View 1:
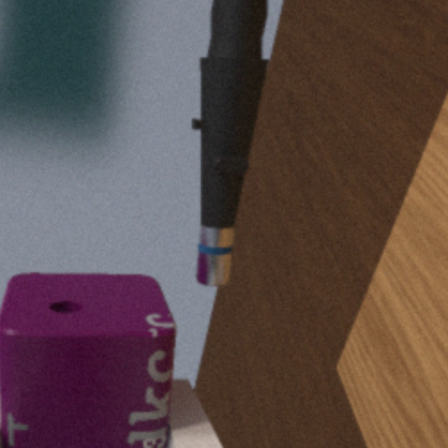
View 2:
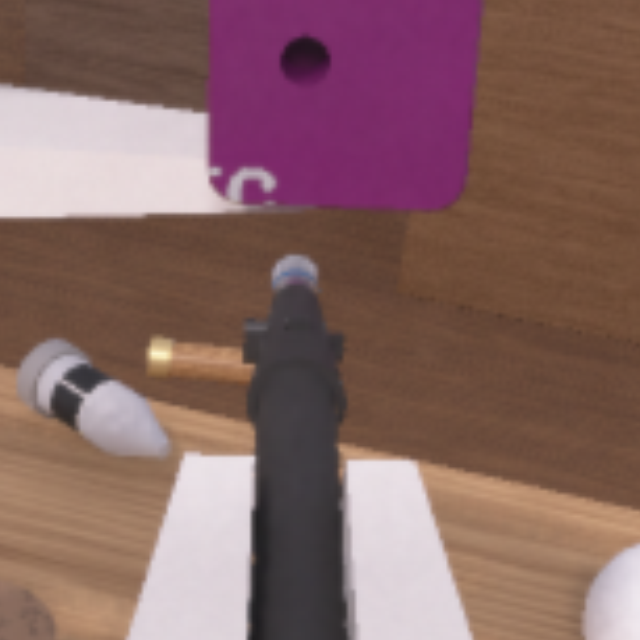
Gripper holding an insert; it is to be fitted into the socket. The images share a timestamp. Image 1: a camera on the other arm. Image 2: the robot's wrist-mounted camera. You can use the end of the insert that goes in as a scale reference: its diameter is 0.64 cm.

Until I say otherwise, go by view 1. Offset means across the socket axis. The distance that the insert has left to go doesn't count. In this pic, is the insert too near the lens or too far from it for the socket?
Too far

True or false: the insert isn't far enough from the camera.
False

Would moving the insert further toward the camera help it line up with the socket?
Yes

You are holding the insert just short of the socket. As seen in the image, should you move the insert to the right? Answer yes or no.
No
